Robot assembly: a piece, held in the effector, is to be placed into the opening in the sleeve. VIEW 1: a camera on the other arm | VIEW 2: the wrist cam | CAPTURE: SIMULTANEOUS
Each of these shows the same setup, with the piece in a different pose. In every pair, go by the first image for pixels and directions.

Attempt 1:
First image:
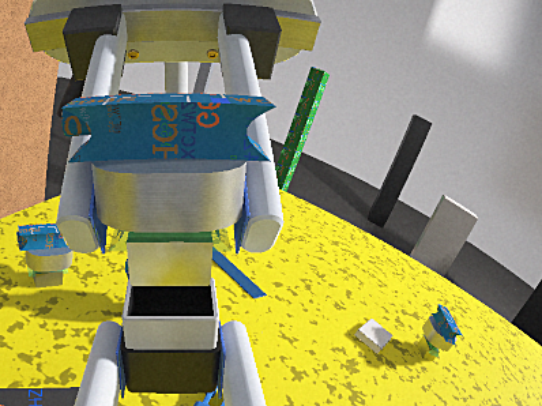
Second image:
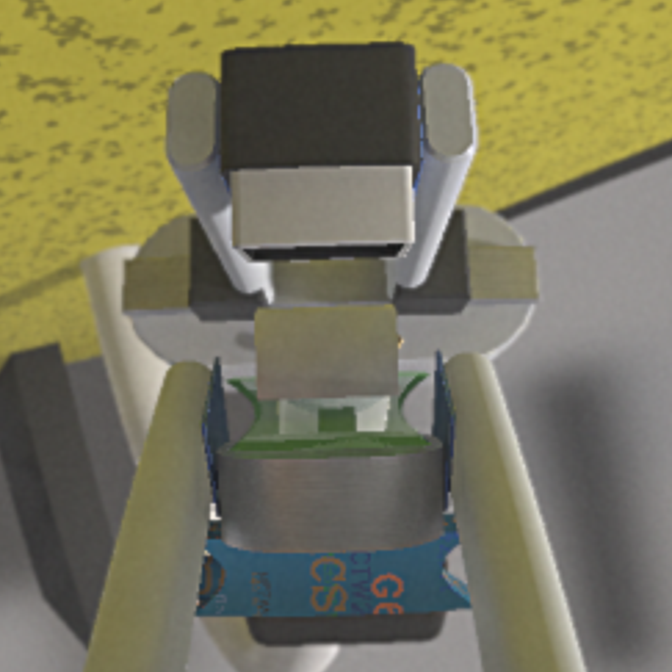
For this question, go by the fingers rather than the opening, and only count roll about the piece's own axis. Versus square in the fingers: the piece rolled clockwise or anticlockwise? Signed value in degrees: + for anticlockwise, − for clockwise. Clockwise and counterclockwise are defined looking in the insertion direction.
0
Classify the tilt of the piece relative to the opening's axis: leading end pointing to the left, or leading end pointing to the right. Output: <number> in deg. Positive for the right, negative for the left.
0
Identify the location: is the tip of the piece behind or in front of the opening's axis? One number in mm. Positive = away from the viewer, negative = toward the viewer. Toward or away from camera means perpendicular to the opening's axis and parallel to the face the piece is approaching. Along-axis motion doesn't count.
0.0
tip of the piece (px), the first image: (170, 271)
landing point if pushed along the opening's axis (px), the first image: (170, 296)

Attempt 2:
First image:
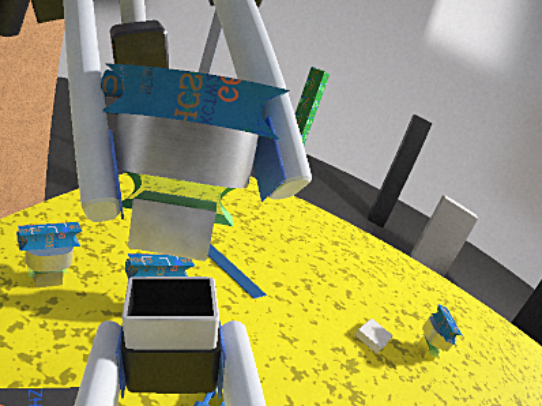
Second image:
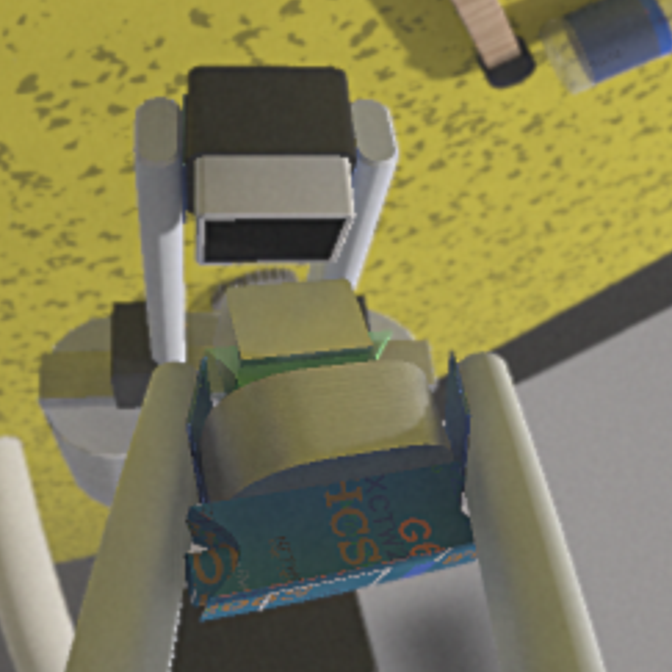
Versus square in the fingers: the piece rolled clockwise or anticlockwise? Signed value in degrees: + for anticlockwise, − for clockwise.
-17
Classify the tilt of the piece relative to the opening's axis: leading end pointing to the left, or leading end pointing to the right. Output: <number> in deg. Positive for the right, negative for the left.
-9
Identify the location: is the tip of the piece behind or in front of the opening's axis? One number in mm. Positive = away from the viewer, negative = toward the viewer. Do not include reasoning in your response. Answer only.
4.0
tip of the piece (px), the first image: (170, 247)
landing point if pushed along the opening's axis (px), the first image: (170, 287)

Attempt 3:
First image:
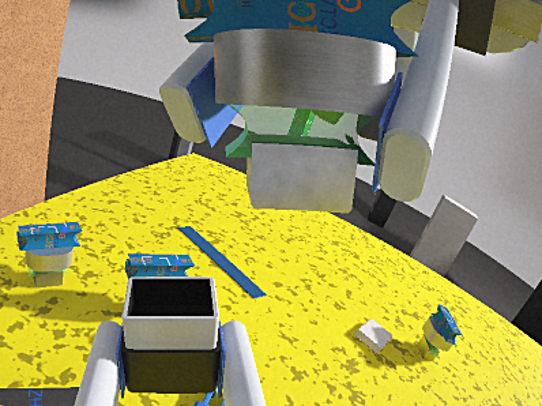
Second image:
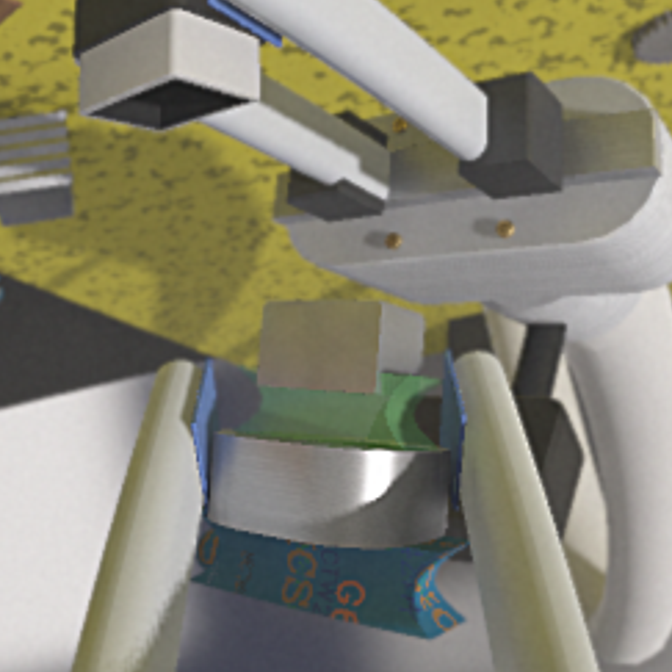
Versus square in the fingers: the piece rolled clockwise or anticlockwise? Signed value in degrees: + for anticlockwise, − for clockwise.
31
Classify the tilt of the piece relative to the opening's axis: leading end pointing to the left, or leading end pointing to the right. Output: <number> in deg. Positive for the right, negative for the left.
4
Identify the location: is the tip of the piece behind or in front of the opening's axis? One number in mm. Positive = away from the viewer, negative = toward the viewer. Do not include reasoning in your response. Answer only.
-8.2
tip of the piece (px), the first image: (296, 200)
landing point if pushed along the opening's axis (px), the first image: (272, 324)

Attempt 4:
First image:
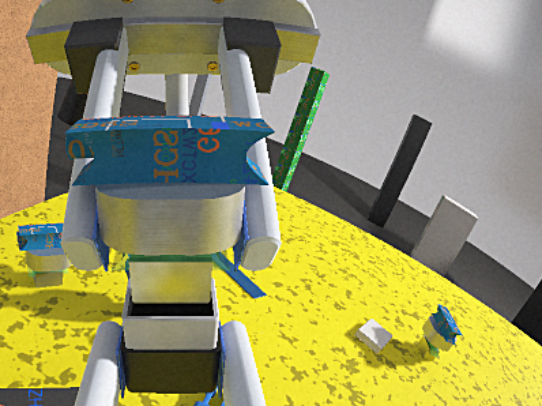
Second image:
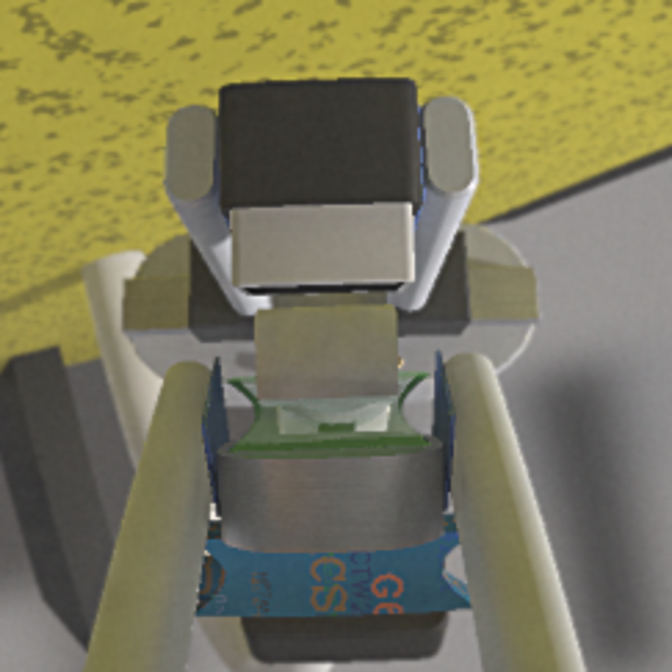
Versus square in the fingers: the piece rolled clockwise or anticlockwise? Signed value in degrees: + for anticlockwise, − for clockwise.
0
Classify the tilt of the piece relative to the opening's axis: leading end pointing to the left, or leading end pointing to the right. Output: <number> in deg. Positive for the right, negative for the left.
0
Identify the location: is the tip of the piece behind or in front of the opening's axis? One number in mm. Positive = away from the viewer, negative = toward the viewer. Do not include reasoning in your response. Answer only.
0.0
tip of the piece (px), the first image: (171, 287)
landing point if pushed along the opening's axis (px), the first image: (171, 296)

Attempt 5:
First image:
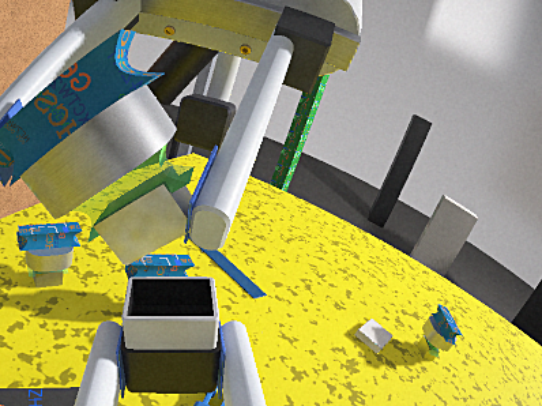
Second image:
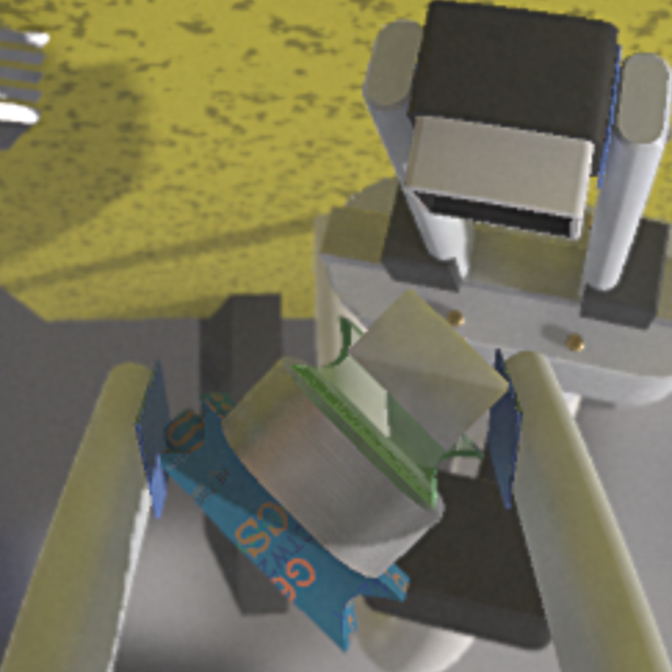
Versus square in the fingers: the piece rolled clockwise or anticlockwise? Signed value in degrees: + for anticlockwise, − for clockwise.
13
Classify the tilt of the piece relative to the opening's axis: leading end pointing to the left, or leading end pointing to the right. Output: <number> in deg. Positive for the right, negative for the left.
32
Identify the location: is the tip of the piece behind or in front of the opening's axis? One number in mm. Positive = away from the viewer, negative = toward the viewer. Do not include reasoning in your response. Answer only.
0.1
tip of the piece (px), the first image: (163, 235)
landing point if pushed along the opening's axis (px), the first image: (164, 296)

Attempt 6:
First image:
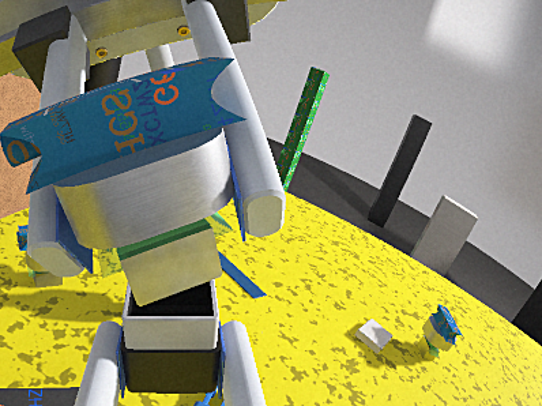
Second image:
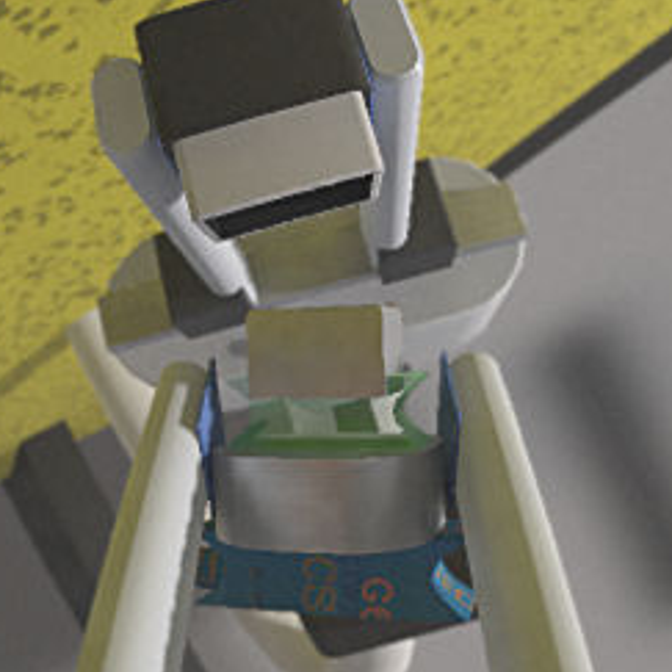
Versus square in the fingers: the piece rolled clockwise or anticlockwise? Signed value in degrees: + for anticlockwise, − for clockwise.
15
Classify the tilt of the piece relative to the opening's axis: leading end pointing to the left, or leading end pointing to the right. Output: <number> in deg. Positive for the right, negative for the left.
14
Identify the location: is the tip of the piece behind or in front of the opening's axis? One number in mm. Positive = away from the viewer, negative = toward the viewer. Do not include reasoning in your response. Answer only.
-10.5
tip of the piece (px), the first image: (173, 275)
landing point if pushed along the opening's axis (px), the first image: (173, 320)
